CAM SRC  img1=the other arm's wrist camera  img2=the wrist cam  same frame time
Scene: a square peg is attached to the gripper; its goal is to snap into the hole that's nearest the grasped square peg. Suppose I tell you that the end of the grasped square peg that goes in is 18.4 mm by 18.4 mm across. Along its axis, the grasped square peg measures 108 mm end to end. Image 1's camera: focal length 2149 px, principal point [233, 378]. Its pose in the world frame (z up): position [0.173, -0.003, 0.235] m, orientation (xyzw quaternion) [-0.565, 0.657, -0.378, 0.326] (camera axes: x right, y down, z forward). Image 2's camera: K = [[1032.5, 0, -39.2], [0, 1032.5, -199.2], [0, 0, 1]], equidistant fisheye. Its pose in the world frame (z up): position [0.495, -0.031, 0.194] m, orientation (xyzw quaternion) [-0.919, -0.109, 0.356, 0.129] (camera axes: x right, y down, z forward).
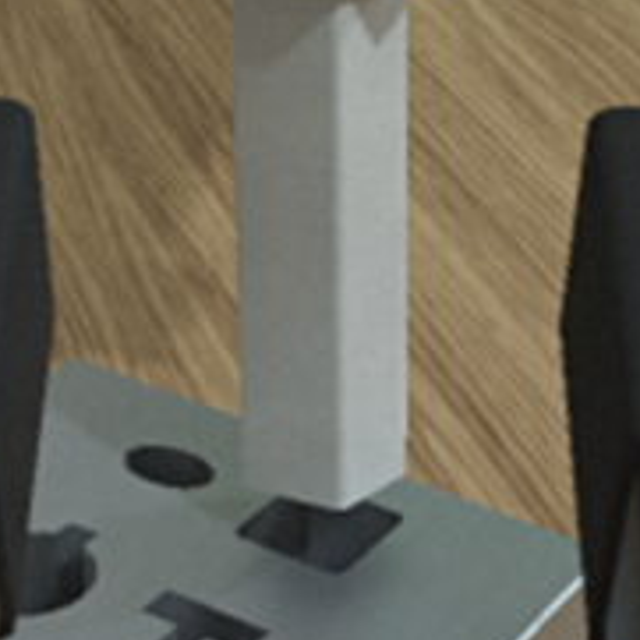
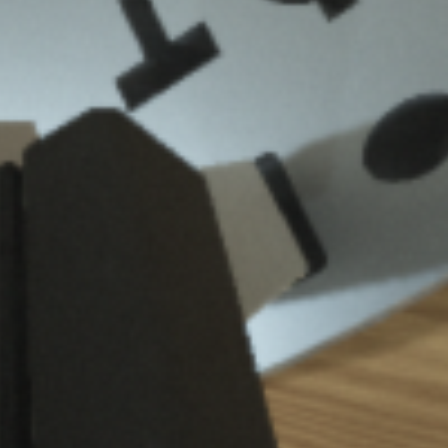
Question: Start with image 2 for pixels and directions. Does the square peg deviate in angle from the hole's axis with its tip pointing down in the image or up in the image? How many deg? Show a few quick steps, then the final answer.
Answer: Tip at [222, 244]
10 mm back along its center line: [203, 252]
If it were straight, that would be at [190, 247]
The difference has a component of 6.6 px down in the image
At about 7.5 px/mm, that's 6.6 / 7.5 = 0.9 mm
Its tail end leans asin(0.9 / 10) = 5° that way, so its tip points up in the image
=> Up, 5°
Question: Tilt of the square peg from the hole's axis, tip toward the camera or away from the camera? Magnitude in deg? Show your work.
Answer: Tip at [222, 244]
10 mm back along its center line: [203, 252]
If it were straight, that would be at [190, 247]
The difference has a component of 12.0 px toward the camera
At about 6.93 px/mm, that's 12.0 / 6.93 = 1.7 mm
Its tail end leans asin(1.7 / 10) = 10° that way, so its tip points away from the camera
=> Away, 10°
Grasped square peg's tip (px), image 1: [324, 478]
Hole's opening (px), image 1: [319, 525]
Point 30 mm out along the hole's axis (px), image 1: [323, 352]
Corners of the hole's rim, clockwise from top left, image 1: [229, 533], [301, 476], [408, 516], [339, 577]
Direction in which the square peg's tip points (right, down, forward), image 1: [0.02, 0.95, 0.33]
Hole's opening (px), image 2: [246, 237]
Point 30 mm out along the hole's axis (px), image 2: [147, 247]
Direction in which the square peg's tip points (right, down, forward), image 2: [0.48, 0.28, 0.83]
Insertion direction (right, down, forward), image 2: [0.63, 0.31, 0.71]
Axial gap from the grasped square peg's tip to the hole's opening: 8.3 mm
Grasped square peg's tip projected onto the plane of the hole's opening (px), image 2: [246, 241]
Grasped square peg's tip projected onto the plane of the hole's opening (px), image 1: [323, 524]
